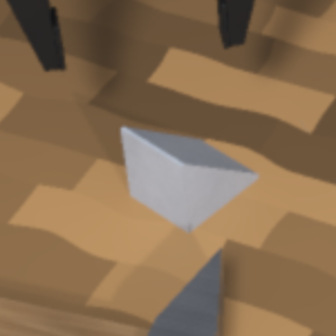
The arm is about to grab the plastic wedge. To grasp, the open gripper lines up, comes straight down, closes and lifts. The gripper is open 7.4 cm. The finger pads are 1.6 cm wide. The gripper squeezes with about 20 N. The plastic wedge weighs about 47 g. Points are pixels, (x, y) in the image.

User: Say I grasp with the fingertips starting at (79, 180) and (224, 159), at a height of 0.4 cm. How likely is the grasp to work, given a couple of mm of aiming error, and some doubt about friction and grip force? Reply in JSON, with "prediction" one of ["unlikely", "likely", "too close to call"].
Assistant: {"prediction": "unlikely"}
